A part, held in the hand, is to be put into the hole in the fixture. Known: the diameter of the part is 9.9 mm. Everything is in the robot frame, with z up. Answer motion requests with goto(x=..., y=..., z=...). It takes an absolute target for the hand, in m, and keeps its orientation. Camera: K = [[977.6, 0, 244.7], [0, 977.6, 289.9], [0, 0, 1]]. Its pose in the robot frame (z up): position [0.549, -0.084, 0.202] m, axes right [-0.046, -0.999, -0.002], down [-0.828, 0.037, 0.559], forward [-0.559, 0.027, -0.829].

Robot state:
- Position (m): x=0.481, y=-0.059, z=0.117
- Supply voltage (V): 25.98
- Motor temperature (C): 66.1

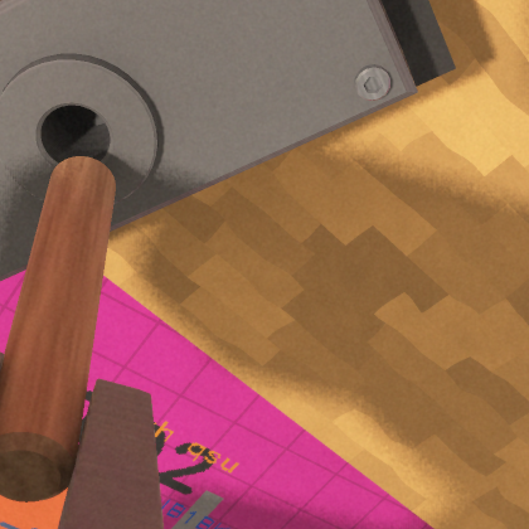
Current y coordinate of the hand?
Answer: -0.059 m
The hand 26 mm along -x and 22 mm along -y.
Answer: goto(x=0.455, y=-0.081, z=0.117)
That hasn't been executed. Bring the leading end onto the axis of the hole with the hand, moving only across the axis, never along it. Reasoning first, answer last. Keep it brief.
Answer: Now at x=0.481, y=-0.059, z=0.117
Move by x=0.005, y=0.001, z=0.000
x: 0.481 + 0.005 = 0.486
y: -0.059 + 0.001 = -0.058
z: 0.117 + 0.000 = 0.117
Final answer: goto(x=0.486, y=-0.058, z=0.117)
